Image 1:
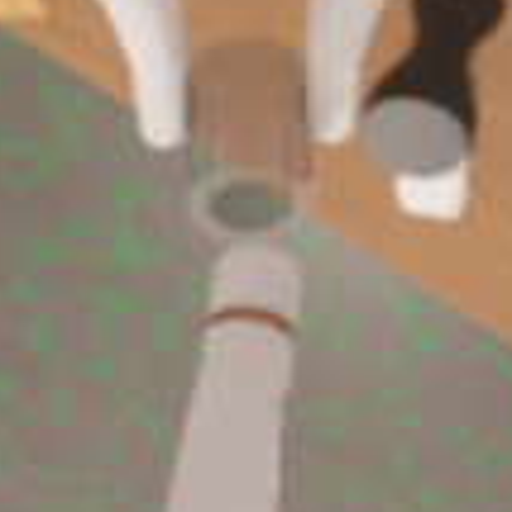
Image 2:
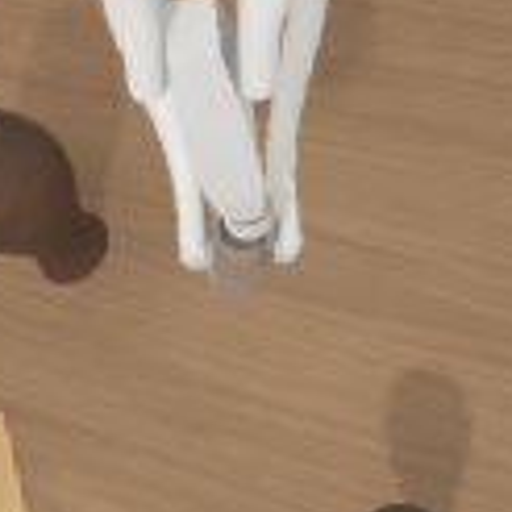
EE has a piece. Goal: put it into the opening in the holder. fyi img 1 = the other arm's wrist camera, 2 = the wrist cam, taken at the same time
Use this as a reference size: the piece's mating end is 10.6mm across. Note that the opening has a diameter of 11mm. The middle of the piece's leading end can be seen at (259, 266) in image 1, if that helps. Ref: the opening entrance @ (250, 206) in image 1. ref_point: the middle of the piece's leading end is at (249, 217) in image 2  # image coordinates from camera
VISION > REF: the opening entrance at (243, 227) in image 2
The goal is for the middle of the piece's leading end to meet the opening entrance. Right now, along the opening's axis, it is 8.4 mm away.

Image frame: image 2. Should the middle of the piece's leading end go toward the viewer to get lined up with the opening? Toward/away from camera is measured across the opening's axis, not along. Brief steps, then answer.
Image 2: tip at (249, 217), opening at (243, 227)
Image 1: tip at (259, 266), opening at (250, 206)
Let g be the gap along the axis, d the offset away from image 2's camera, and s the offset to the right in image 2
s ≈ 1.2 mm
In image 2 it looks 2.3 mm out along the axis: 0.43 g + 0.9 d - 0.01 s = 2.3
In image 1 it looks 7.6 mm out along the axis: 0.79 g - 0.61 d + 0.09 s = 7.6
Solving: g = 8.4 mm, d = -1.4 mm
=> No
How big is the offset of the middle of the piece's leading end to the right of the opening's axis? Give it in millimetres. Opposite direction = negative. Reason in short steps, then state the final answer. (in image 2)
Tip at (249, 217), opening at (243, 227)
Gap along the axis ≈ 8.4 mm
Pushed straight in, it lands at (248, 233)
Its miss has a component of 5.5 px to the right
Scale that way ≈ 4.47 px/mm
Offset = 5.5 / 4.47 = 1.2 mm
=> 1.2
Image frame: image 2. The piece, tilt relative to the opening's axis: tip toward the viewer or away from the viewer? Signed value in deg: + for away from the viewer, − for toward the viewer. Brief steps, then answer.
Tip at (249, 217)
50 mm back along its center line: (216, 111)
If it were straight, that would be at (256, 88)
The difference has a component of 22.7 px toward the viewer
At about 4.85 px/mm, that's 22.7 / 4.85 = 4.7 mm
Its back end leans asin(4.7 / 50) = 5° that way, so its tip points away from the viewer
=> 5
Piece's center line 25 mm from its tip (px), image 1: (233, 455)
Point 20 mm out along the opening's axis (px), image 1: (253, 339)
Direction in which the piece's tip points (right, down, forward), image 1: [0.11, -0.79, 0.60]
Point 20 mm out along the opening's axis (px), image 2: (245, 185)
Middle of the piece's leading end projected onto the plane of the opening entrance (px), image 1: (257, 214)
